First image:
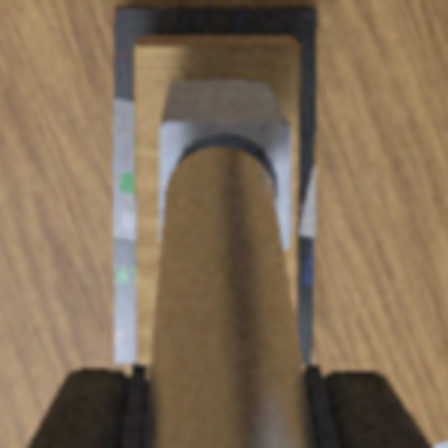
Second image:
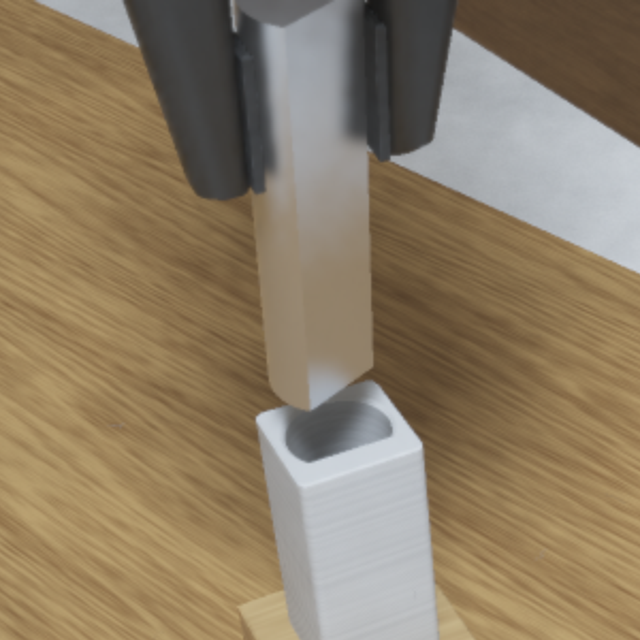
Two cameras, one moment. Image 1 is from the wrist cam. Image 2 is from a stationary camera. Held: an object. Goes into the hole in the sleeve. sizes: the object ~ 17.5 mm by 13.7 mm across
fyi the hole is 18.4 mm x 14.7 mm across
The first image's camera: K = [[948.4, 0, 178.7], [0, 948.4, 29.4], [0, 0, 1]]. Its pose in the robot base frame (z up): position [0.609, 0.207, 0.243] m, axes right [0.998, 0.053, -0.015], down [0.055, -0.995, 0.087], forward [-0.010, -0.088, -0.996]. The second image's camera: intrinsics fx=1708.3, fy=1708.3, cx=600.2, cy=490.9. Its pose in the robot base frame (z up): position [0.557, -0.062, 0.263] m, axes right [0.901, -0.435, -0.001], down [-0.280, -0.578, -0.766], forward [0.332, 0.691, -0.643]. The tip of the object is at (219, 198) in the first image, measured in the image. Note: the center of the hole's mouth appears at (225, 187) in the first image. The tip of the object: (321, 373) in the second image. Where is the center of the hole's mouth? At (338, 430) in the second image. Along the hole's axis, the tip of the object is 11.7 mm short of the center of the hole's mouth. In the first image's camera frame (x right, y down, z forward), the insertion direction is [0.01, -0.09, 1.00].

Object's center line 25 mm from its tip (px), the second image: (314, 262)
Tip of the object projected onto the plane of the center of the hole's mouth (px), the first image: (217, 180)
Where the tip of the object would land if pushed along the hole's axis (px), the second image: (328, 428)

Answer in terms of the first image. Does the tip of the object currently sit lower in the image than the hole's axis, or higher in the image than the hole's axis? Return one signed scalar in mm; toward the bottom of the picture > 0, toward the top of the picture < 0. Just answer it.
-1
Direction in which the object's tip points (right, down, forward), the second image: [-0.08, 0.64, 0.76]

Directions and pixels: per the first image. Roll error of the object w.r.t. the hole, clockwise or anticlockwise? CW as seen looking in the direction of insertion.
Anticlockwise
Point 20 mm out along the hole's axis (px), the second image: (326, 333)
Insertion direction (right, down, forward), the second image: [0.00, 0.77, 0.64]

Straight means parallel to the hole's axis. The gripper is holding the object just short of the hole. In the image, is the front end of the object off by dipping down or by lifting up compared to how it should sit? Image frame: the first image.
up

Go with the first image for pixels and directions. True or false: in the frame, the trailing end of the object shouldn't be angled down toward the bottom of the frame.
True
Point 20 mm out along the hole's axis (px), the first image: (229, 220)

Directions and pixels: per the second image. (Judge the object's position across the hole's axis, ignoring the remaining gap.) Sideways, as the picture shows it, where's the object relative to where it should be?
Too far left
